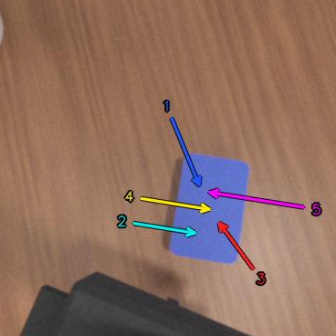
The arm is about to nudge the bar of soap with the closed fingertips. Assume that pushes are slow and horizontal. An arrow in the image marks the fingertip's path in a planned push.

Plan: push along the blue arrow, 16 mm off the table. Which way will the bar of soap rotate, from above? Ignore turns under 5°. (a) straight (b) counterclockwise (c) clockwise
a

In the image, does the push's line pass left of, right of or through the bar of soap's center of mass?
Through it

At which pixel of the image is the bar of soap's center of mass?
(208, 208)

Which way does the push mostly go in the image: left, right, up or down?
down

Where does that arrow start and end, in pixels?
From (171, 118) to (199, 184)
